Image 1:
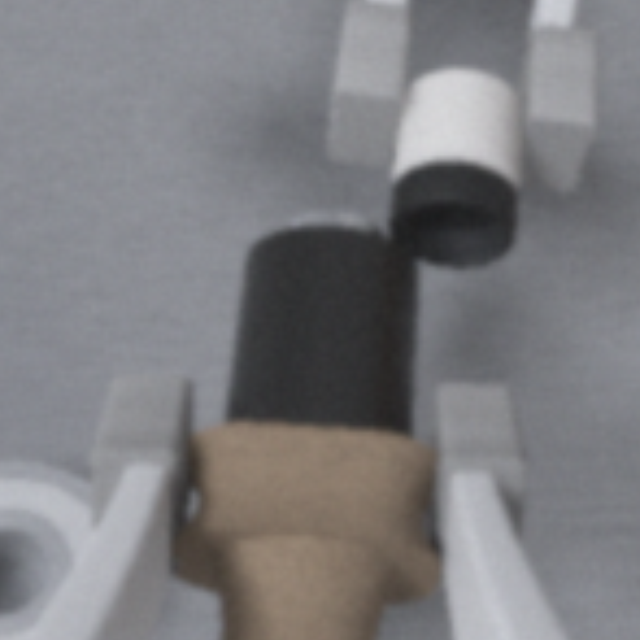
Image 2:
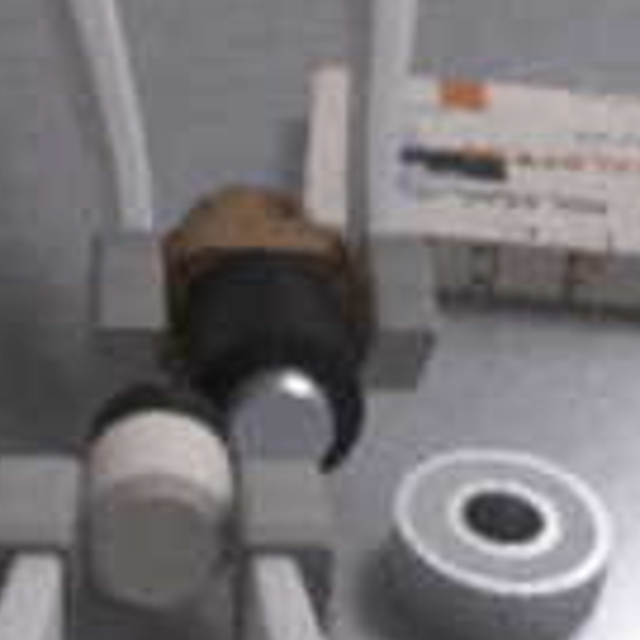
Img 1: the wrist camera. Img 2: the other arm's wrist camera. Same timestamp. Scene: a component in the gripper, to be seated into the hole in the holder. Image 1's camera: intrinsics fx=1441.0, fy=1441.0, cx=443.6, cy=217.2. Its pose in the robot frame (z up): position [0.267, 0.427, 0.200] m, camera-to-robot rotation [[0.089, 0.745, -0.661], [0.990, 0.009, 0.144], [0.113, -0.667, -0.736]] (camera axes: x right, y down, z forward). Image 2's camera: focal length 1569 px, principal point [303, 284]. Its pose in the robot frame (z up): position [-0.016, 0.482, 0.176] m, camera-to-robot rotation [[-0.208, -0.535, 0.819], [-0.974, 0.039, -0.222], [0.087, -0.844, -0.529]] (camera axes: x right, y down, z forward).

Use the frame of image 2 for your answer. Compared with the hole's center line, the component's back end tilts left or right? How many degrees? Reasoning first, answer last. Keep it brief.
Tip at [281, 434]
50 mm back along its center line: [249, 280]
If it were straight, that would be at [262, 277]
The difference has a component of 13.0 px left
At about 6.35 px/mm, that's 13.0 / 6.35 = 2.0 mm
Its back end leans asin(2.0 / 50) = 2° that way, so its tip points right
=> left, 2°
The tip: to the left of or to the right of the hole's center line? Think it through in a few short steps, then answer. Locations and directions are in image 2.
Tip at [281, 434], hole at [158, 442]
Gap along the axis ≈ 2.6 mm
Pushed straight in, it lands at [282, 444]
Its miss has a component of 123.5 px right
Scale that way ≈ 7.92 px/mm
Offset = 123.5 / 7.92 = 15.6 mm
=> right
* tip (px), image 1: [336, 236]
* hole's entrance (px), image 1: [451, 235]
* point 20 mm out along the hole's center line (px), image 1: [440, 364]
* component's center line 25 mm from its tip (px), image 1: [320, 404]
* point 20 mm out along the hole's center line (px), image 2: [160, 369]
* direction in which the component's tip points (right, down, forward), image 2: [0.11, 0.40, -0.91]
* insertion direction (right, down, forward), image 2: [0.07, 0.41, -0.91]
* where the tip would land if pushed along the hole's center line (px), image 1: [338, 221]
